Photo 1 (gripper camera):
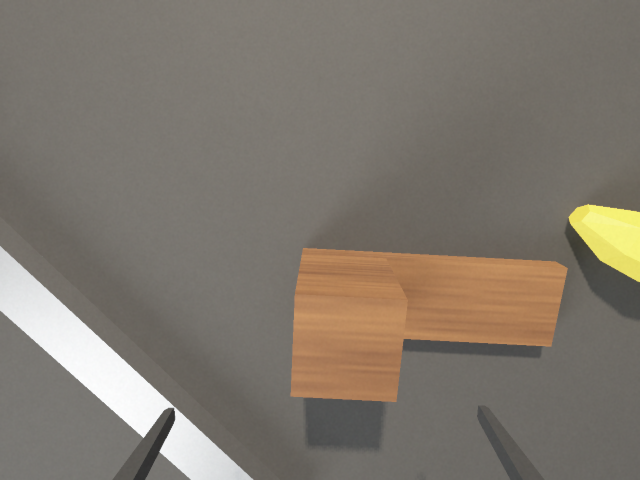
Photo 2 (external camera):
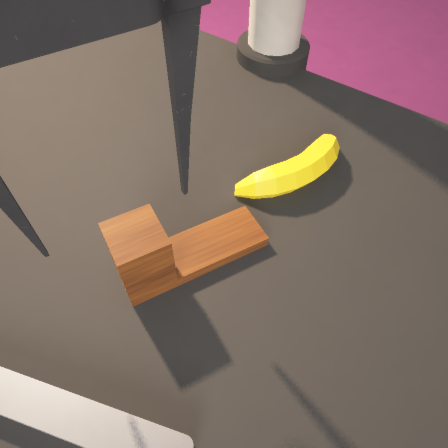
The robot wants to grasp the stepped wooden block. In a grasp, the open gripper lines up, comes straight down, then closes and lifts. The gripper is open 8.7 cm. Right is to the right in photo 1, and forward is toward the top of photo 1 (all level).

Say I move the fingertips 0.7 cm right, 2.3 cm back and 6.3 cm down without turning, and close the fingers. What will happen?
The fingers miss it, and close on air.
